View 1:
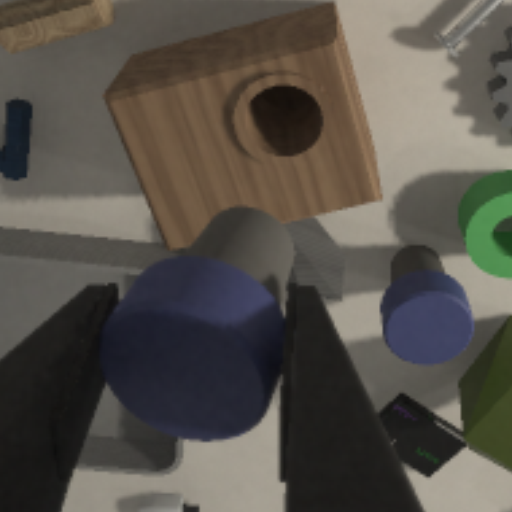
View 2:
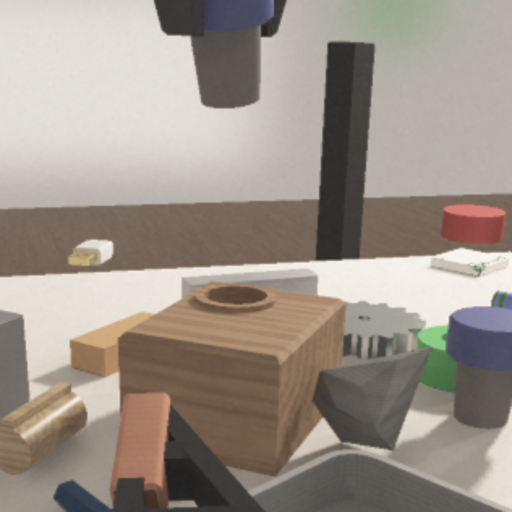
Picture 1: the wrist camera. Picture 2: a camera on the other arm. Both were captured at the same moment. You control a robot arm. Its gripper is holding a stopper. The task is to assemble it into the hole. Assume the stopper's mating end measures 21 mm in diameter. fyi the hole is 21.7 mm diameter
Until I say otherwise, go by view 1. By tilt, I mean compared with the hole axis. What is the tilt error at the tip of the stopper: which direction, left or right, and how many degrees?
Right, 12°
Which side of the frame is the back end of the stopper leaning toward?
Left
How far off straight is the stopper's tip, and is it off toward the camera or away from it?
5°, toward the camera
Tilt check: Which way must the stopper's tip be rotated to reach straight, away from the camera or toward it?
The tip must be rotated 5° away from the camera.
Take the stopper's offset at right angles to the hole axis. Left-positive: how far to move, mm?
-4.1 mm
